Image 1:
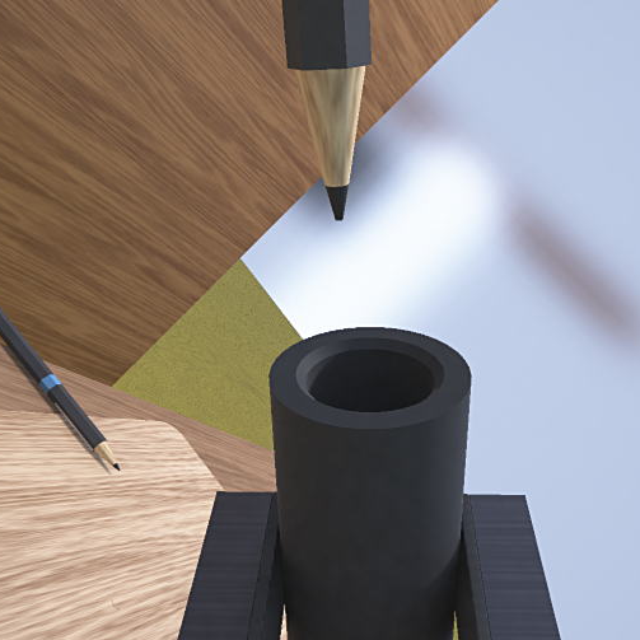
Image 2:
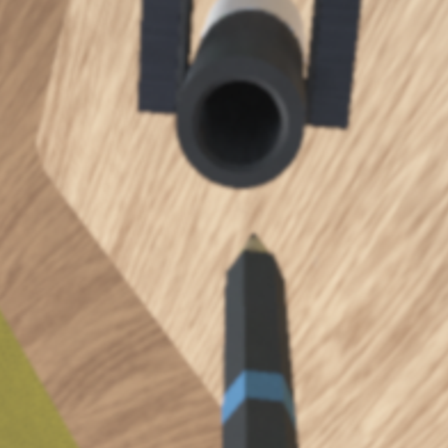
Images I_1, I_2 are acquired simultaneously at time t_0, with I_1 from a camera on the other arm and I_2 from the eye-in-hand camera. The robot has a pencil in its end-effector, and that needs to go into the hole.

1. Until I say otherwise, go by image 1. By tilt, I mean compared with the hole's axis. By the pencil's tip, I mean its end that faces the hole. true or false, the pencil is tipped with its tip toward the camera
true
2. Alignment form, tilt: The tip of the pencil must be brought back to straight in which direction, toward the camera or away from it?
The tip must be brought back 2° away from the camera.
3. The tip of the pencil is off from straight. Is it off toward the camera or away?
toward
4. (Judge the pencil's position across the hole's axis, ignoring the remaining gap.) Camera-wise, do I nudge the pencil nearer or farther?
nearer
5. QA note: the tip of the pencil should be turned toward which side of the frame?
Left
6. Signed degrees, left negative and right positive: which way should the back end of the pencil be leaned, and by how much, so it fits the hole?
+3°
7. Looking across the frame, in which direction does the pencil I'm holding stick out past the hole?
To the left.
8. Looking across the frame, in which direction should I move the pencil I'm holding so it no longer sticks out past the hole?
To the right.
